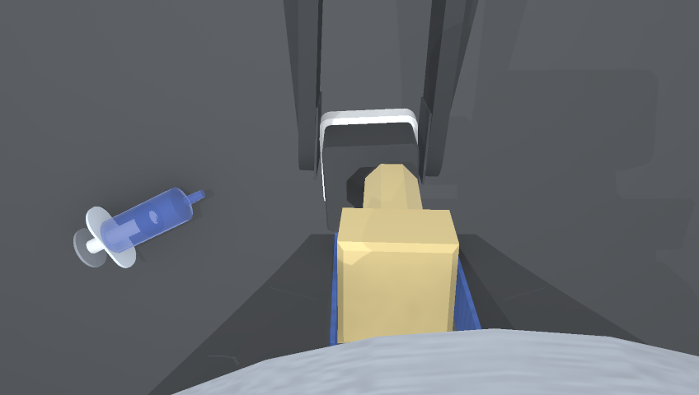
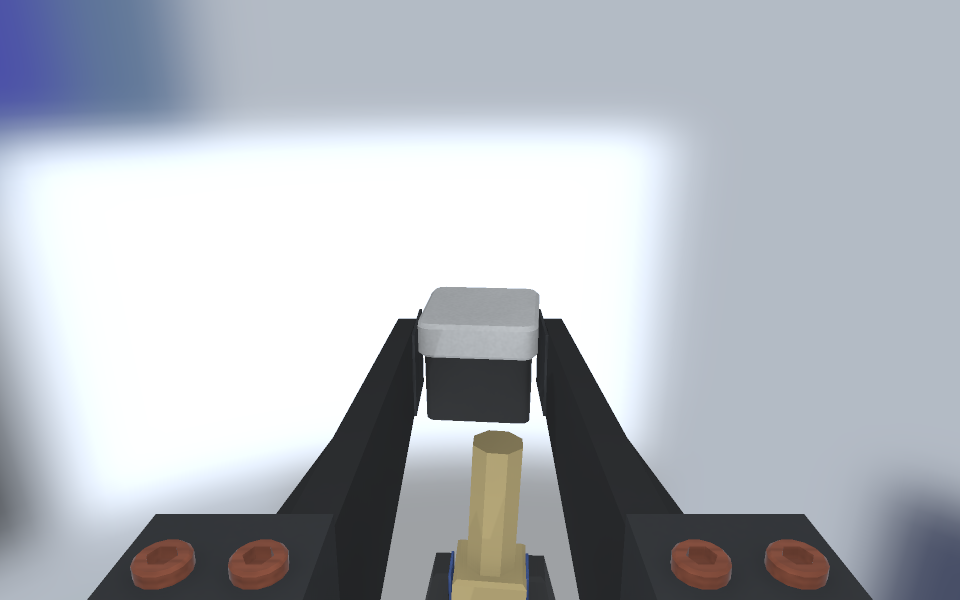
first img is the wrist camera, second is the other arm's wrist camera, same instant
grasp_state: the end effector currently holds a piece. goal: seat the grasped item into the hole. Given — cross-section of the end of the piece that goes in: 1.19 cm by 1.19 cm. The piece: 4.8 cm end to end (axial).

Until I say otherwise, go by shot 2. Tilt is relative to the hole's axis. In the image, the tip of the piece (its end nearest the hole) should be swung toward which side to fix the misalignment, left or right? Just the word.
left
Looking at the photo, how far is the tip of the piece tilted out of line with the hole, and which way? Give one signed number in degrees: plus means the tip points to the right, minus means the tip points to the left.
3°
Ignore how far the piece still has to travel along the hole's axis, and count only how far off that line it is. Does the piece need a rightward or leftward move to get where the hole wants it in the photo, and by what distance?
Leftward, 3.8 mm
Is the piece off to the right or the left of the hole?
It's off to the right.
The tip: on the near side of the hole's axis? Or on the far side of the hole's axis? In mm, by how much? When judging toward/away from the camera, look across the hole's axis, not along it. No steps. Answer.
near side, 5.0 mm
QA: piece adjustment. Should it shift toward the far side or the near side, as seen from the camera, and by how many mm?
Far side, 5.0 mm
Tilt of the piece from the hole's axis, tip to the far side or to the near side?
far side
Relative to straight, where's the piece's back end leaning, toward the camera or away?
It's leaning toward the camera.
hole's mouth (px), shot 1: (371, 190)
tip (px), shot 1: (390, 188)
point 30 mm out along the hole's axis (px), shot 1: (376, 254)
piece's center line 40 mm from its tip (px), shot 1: (394, 272)
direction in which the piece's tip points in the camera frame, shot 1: [0.05, -0.36, 0.93]
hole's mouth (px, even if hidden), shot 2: (482, 397)
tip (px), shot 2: (498, 441)
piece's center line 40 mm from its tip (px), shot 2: (489, 584)
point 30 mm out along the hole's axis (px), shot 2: (482, 501)
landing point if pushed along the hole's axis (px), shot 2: (498, 408)
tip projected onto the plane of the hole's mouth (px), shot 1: (388, 172)
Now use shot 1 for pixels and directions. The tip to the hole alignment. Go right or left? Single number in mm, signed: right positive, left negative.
-4.6
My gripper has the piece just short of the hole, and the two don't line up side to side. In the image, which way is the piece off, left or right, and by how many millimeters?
Right, 4.6 mm
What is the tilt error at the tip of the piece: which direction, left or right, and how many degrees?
Right, 2°
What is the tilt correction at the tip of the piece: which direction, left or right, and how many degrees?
Left, 2°
